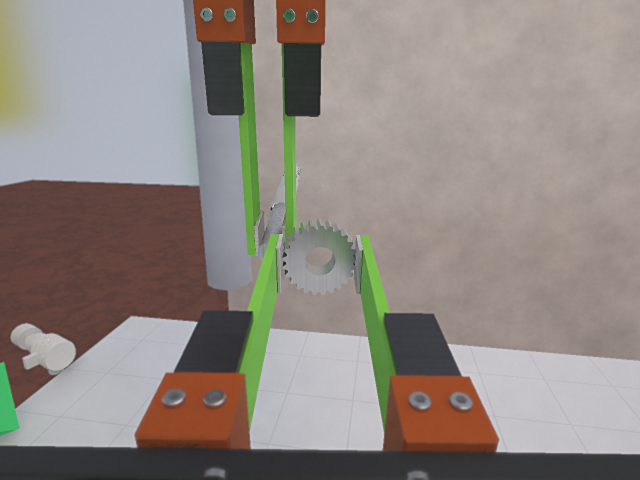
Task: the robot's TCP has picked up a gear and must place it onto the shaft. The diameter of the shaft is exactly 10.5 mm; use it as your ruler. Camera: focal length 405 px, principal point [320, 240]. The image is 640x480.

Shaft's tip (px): [269, 253]
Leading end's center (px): [318, 252]
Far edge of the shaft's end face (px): [268, 264]
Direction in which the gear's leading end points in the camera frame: [-0.09, -0.33, 0.94]
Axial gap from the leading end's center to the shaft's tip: 1.9 mm
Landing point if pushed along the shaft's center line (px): [318, 250]
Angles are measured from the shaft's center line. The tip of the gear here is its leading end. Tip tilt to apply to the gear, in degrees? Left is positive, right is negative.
-5°
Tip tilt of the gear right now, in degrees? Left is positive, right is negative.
+5°
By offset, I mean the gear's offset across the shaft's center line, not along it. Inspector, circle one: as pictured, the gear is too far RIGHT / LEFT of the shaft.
Right
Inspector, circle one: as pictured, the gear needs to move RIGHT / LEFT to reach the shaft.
Left
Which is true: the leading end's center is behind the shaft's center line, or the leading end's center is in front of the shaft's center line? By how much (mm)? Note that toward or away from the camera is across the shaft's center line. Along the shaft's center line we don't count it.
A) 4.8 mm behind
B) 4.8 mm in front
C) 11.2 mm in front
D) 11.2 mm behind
B
